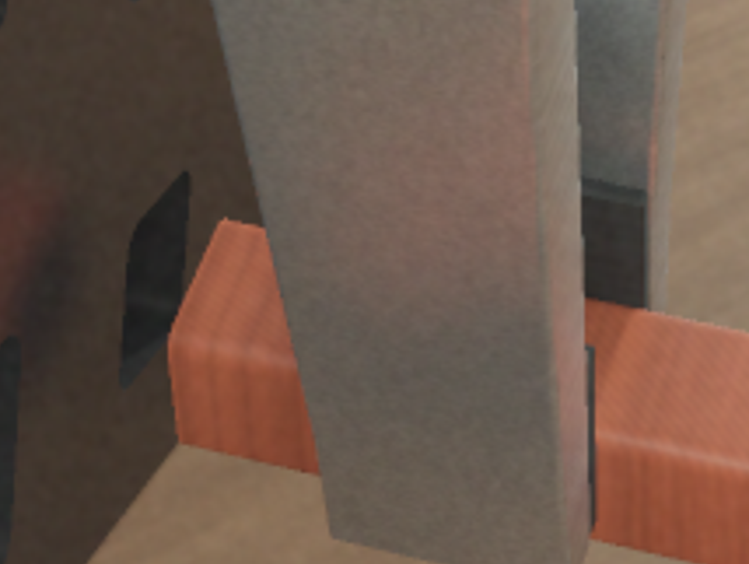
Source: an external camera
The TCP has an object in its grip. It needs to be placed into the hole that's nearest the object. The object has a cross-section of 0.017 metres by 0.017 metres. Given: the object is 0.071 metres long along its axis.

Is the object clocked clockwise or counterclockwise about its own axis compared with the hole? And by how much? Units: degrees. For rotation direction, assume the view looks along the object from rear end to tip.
counterclockwise, 24°
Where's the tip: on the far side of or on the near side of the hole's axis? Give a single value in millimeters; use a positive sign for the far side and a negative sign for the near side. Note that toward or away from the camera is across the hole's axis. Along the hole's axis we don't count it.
-8
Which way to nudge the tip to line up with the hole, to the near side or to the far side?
far side
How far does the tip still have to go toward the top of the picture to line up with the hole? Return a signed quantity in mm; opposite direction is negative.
4
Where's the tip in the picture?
(202, 331)
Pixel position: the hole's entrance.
(155, 278)
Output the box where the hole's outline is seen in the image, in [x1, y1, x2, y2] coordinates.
[117, 160, 192, 400]
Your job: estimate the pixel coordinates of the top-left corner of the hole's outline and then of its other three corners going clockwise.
(192, 160), (180, 322), (117, 400), (128, 232)
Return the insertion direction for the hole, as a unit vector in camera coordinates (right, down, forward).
[-0.94, -0.17, 0.29]
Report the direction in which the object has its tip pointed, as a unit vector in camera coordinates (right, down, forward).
[-0.94, -0.17, 0.29]
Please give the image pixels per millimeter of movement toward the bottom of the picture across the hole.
10.1
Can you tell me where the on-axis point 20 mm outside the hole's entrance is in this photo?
(345, 321)
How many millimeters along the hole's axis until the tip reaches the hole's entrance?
8 mm
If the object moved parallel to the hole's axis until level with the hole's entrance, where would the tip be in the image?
(123, 313)
